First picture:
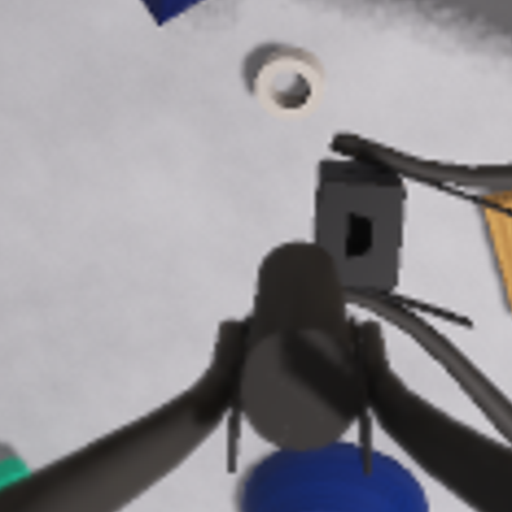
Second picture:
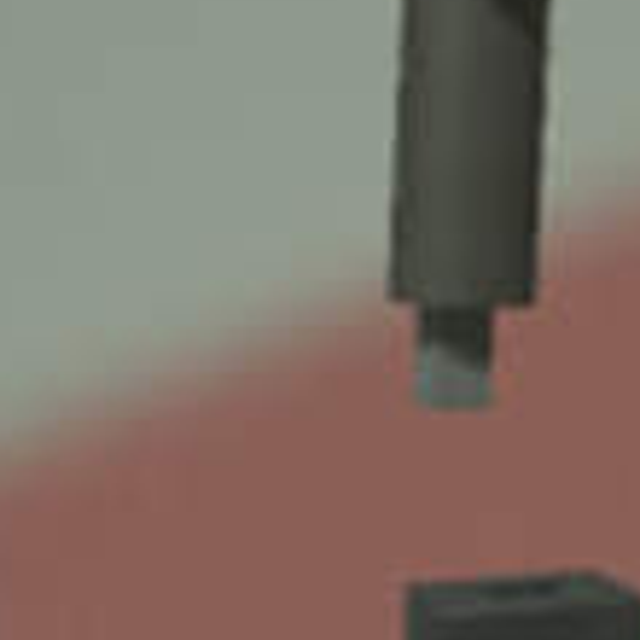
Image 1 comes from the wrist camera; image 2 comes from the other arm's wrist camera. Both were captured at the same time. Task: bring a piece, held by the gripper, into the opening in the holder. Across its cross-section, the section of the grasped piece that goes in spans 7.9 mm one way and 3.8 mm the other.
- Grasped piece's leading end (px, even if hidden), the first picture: (298, 272)
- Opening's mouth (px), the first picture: (359, 236)
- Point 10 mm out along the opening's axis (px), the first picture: (361, 249)
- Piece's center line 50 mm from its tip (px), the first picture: (300, 346)
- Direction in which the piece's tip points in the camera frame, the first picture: [-0.02, -0.24, 0.97]
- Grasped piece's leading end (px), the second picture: (456, 408)
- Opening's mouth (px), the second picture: (522, 589)
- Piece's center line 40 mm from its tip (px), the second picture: (476, 8)
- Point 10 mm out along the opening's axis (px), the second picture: (520, 484)
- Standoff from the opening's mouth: 16 mm
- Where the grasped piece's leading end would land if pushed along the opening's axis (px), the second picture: (461, 572)
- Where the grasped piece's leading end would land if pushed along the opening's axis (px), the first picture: (298, 249)
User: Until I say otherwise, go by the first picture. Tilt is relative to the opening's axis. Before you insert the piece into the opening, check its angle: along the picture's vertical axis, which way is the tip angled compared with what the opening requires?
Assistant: Down
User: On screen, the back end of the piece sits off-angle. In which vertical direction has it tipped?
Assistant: Up
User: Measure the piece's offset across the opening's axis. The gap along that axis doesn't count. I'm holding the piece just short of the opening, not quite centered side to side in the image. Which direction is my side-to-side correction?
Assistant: Rightward.
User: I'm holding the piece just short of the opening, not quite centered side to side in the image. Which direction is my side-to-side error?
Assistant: Leftward.
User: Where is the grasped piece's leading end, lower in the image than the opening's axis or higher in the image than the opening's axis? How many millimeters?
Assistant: Lower, 2 mm
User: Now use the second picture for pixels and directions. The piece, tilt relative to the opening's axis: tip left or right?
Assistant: Left
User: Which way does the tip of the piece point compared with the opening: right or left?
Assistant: Left
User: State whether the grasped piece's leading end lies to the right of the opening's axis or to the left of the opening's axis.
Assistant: Left
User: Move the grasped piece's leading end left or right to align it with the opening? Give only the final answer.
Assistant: Right
